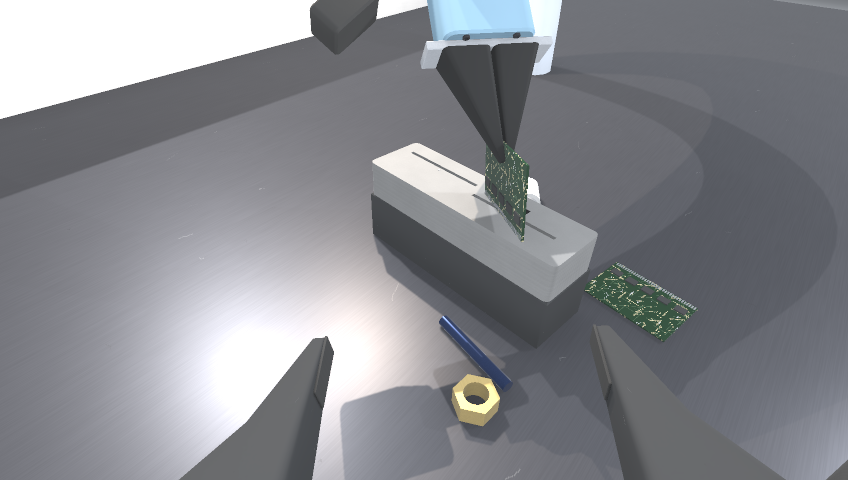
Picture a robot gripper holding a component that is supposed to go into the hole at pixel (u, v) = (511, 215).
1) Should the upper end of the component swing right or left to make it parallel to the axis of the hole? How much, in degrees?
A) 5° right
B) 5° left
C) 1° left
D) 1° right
A
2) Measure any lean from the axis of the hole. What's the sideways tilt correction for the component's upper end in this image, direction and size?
Right, 5°
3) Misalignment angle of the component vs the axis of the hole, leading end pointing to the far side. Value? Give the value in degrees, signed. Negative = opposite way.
-5
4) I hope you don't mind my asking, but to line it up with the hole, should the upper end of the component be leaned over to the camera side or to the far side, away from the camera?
Camera side
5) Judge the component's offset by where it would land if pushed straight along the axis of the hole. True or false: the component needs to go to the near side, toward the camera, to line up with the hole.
False
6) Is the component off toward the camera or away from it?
toward
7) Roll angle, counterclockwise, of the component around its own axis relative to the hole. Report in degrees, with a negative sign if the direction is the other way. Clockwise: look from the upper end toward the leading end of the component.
-31
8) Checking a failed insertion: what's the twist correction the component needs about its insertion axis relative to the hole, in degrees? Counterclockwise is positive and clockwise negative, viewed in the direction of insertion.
31°
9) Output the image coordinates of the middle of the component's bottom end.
x=502, y=215
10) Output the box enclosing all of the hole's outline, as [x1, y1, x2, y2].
[471, 193, 556, 239]
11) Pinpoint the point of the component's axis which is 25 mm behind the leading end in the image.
x=504, y=182
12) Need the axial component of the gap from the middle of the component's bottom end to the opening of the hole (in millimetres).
4.2
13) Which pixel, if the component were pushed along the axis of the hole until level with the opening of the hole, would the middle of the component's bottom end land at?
x=501, y=220
